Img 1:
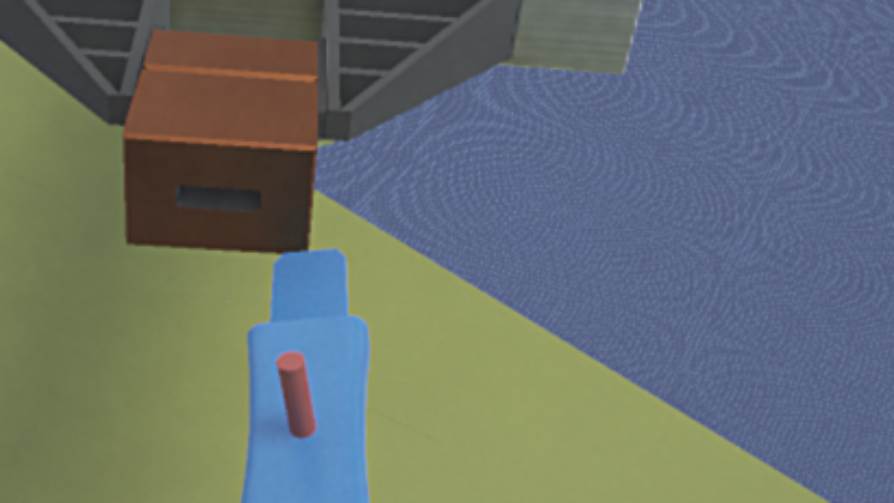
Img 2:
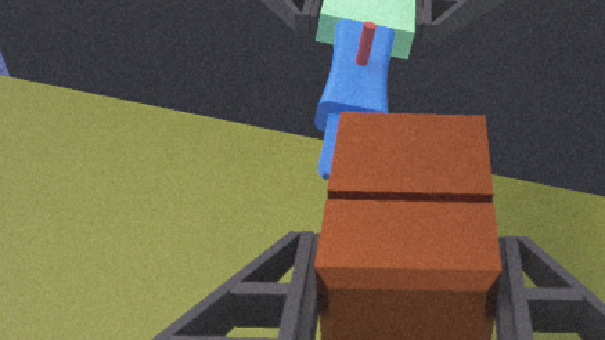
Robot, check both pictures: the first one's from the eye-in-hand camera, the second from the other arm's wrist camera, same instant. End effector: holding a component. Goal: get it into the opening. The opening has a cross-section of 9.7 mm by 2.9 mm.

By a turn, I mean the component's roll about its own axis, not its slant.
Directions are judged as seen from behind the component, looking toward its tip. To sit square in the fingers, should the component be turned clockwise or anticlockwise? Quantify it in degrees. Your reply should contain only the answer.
8 deg clockwise
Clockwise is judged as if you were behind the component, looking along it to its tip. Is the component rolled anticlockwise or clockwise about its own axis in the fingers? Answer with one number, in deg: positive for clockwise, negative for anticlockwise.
-8
